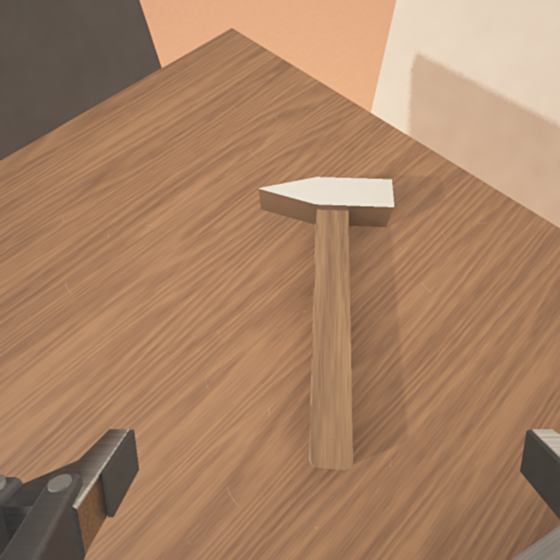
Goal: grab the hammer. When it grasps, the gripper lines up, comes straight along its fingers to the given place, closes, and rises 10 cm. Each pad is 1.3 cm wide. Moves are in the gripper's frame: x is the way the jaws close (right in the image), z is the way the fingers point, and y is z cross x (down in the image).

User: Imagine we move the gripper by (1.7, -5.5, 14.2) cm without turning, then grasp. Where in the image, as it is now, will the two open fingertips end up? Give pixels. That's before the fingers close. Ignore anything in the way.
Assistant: (245, 218) and (420, 215)

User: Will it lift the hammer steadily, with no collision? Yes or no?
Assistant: No

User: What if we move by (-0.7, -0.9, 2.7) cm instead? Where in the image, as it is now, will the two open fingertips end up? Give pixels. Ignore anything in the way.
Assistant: (146, 375) and (456, 374)
